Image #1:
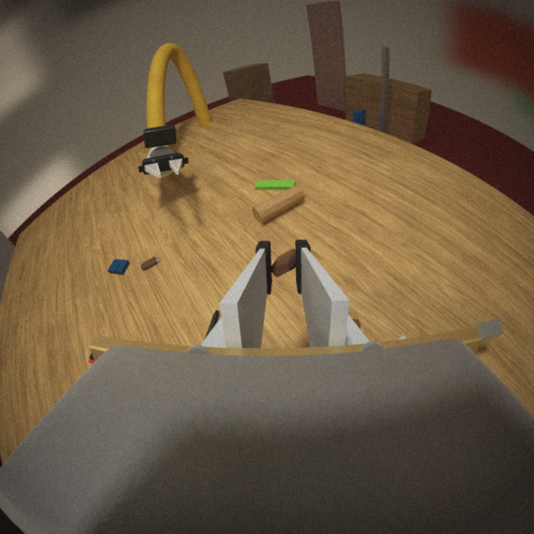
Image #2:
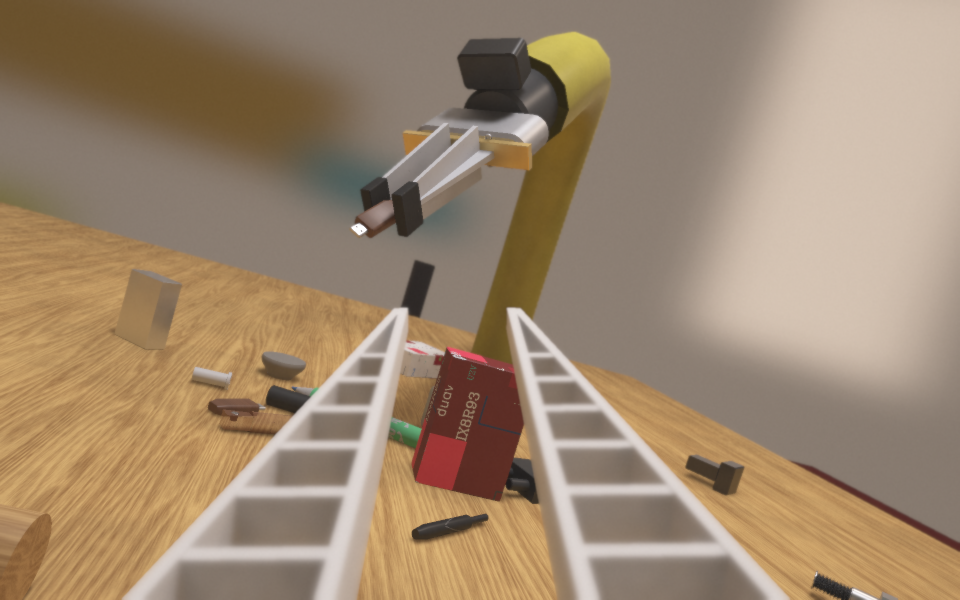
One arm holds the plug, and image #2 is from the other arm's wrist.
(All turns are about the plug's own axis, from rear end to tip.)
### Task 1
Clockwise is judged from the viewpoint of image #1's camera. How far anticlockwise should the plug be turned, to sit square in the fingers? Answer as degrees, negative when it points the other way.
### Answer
-29

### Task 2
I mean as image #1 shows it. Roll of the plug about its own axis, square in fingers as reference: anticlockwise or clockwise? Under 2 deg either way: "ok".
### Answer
Anticlockwise

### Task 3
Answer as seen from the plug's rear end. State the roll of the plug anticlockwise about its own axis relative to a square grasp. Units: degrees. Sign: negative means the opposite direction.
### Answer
29

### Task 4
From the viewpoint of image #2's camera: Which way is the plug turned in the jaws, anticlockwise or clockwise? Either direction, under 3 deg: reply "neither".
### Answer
Clockwise

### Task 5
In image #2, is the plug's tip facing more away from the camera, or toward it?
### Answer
Toward
